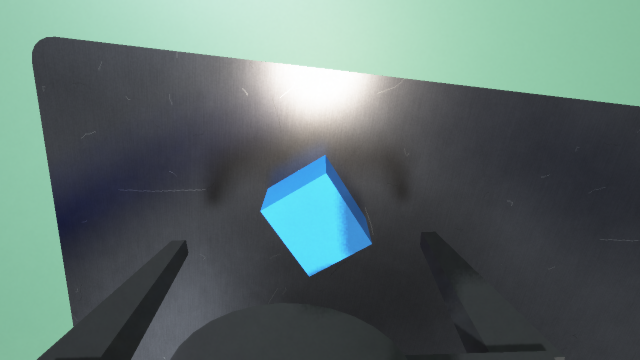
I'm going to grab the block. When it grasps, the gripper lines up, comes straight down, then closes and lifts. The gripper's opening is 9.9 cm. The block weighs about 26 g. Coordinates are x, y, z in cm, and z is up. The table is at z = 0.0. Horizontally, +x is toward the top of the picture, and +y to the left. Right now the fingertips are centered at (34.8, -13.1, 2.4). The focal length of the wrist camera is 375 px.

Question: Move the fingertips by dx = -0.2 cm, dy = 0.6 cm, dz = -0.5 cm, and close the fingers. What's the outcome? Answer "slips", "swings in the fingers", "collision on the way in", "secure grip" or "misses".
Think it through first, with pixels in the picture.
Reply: Open fingertips: (177, 244) and (403, 237)
Their height above the table: 2.0 cm
Way in: clear.
The fingers overlap it by 0.5 cm from their tips.
Width at the pads: 3.4 cm
Once gripped, the pads press on it about 10° from head-on.
Weight: about 26 g
Center of mass: (317, 214), 1.0 cm horizontally from the middle of where it's gripped
The pads can hold that.
Answer: secure grip

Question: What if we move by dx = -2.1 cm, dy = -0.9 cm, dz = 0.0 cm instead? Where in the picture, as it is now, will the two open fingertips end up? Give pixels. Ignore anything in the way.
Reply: (213, 287) and (435, 280)

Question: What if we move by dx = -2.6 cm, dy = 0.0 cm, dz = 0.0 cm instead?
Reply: (194, 296) and (414, 289)

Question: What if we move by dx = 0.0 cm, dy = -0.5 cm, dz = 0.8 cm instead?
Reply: (192, 257) and (437, 249)

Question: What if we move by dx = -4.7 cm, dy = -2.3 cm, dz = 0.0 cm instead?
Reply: (249, 332) and (460, 326)
